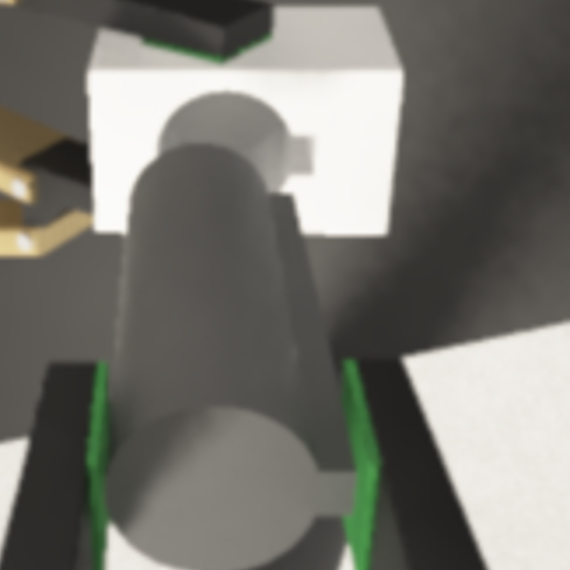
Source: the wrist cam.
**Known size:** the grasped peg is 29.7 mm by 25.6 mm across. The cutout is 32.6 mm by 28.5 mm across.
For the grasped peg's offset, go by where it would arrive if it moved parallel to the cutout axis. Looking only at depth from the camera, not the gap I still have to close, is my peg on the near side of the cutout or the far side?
It's on the near side.

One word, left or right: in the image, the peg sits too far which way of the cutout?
left

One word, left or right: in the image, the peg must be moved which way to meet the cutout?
right

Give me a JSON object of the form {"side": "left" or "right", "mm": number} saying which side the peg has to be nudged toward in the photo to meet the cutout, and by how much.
{"side": "right", "mm": 5}

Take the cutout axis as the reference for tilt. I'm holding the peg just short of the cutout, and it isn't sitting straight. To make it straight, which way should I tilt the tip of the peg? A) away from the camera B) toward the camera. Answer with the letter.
B

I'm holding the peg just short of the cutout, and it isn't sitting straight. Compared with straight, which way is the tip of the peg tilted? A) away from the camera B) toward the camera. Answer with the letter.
A

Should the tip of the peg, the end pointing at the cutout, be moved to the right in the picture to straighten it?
Yes

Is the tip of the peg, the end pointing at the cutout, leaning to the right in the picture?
No
